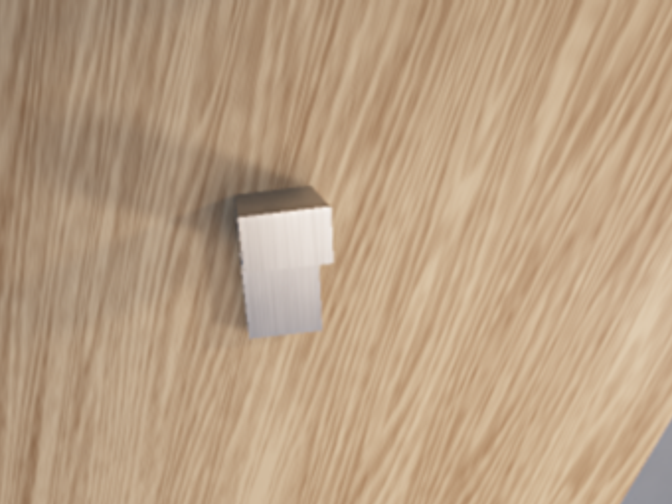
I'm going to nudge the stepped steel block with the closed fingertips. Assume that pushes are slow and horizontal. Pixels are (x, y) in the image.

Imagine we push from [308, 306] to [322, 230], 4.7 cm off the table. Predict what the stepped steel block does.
It slides, and turns counterclockwise by about 25° (seen from above).
